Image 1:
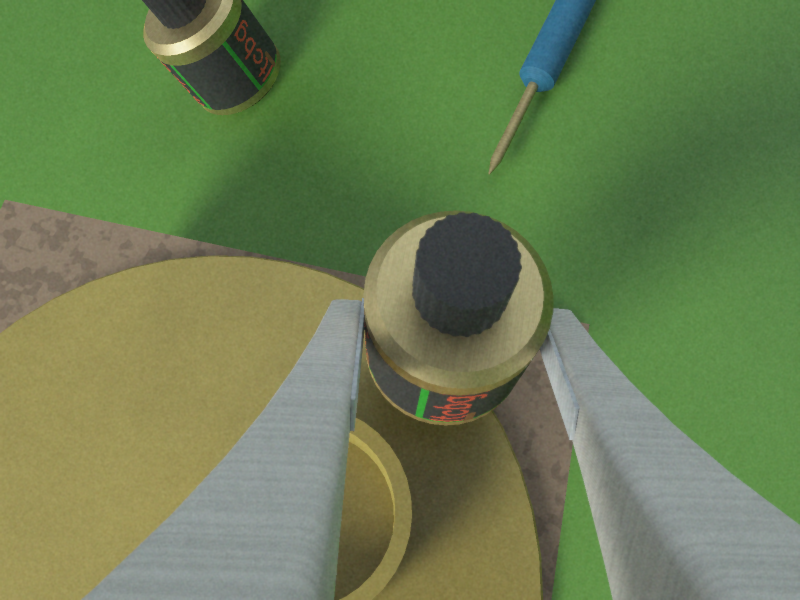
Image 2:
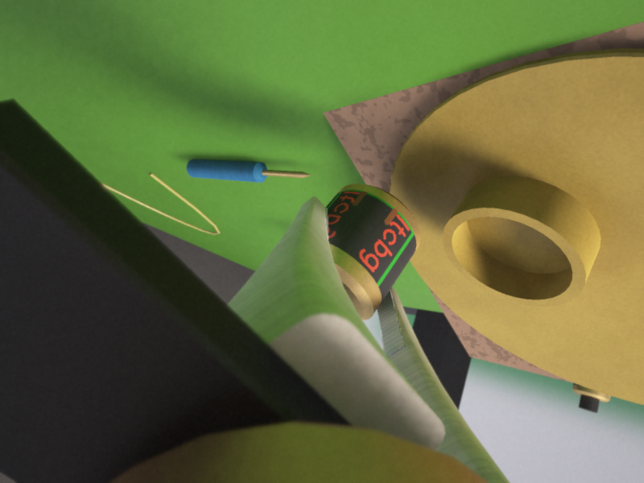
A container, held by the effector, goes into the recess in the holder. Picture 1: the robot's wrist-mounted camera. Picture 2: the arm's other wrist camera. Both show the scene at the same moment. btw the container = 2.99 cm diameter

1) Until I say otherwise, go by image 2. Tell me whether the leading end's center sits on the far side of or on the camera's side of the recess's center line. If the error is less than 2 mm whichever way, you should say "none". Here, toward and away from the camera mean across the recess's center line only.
Far side
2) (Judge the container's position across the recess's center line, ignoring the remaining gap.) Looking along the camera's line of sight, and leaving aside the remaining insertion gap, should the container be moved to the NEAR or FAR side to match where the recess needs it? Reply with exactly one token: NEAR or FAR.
NEAR
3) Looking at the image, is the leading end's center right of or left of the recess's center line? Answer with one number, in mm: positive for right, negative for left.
-38
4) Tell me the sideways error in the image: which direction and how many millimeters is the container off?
Left, 38 mm
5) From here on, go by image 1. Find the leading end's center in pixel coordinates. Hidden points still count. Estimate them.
[443, 350]
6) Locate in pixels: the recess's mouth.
[304, 511]
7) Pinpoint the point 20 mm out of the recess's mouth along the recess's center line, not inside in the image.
[294, 498]
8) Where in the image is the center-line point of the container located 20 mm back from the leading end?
[453, 315]
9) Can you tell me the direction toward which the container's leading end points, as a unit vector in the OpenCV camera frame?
[-0.03, 0.35, 0.94]
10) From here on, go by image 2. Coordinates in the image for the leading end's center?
[380, 216]
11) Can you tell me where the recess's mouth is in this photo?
[507, 260]
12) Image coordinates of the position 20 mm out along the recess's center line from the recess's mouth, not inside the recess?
[478, 316]
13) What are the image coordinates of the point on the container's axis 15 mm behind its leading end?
[354, 250]
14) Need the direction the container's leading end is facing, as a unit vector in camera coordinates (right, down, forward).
[0.56, -0.70, 0.45]
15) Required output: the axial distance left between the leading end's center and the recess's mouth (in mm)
2
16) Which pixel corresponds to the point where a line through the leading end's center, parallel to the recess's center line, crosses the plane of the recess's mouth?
[383, 212]
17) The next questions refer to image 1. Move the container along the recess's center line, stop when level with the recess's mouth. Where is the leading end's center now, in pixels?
[442, 353]
